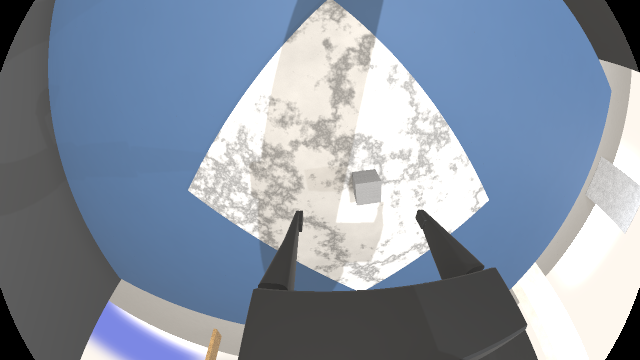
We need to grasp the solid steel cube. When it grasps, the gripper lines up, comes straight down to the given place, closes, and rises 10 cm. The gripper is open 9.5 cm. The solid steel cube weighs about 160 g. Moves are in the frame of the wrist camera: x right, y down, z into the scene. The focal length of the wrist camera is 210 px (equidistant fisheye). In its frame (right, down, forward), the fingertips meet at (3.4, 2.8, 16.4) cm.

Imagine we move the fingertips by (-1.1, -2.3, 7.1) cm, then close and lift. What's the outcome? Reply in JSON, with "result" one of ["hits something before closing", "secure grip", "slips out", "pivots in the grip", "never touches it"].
{"result": "secure grip"}
